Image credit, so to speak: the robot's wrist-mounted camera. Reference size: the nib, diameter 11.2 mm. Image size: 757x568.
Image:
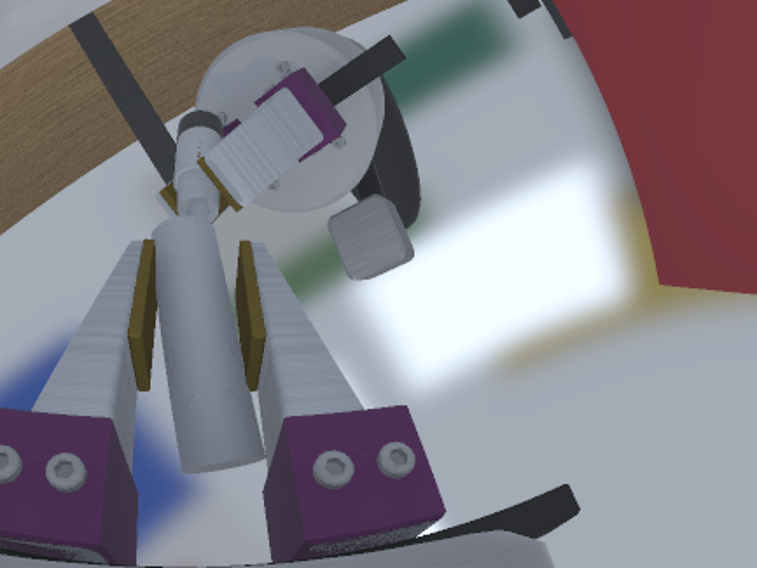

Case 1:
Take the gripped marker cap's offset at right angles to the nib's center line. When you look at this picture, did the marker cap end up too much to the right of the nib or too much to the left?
left
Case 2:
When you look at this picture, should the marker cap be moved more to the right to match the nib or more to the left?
right
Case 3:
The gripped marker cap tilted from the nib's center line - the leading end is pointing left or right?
Left
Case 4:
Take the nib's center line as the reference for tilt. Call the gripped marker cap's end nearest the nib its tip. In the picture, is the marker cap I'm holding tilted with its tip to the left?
Yes
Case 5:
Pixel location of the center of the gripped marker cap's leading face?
(183, 235)
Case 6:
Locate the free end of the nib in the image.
(197, 231)
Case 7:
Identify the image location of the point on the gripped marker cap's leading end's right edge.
(215, 232)
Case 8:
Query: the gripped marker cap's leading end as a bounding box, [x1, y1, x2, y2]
[150, 214, 214, 254]
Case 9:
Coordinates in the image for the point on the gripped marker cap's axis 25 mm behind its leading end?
(198, 333)
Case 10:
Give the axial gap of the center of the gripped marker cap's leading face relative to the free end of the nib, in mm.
1
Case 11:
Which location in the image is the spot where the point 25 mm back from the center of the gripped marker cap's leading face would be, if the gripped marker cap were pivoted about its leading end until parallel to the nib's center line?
(180, 333)
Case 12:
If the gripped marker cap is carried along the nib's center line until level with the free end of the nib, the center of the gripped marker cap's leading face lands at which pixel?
(183, 231)
